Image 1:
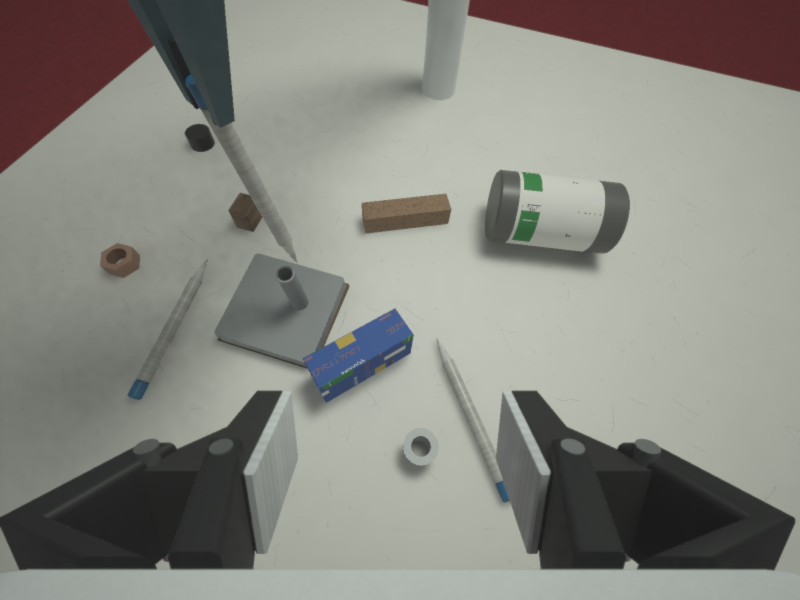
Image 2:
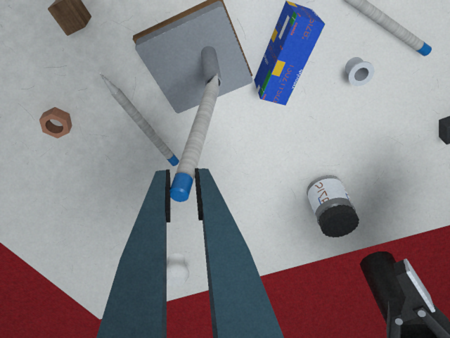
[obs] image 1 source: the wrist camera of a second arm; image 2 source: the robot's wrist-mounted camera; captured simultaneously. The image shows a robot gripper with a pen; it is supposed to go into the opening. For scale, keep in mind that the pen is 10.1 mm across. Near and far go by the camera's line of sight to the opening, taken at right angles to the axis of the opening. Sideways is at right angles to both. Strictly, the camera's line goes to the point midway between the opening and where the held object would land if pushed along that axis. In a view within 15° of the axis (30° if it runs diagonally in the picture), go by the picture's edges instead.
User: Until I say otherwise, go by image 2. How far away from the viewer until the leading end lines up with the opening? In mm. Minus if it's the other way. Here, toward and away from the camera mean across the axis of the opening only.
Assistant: 10.3
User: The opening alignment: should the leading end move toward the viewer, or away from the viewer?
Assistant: Away
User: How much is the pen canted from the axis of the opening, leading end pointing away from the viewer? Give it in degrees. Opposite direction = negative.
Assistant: 5
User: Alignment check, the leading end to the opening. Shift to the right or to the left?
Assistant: Left
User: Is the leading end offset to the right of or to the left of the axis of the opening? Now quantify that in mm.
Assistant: Right, 3.9 mm
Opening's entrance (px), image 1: (285, 274)
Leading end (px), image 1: (297, 262)
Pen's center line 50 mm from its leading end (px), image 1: (267, 209)
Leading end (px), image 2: (217, 73)
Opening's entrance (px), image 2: (213, 83)
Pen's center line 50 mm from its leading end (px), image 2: (205, 109)
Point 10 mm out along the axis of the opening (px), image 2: (215, 90)
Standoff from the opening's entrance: 4.7 mm
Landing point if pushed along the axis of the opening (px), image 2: (216, 70)
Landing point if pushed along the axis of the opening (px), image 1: (298, 265)
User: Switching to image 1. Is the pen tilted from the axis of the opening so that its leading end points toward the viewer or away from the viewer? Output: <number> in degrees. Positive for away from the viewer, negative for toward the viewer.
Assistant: -14
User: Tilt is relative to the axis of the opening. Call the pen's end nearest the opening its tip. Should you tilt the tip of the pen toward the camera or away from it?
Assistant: away
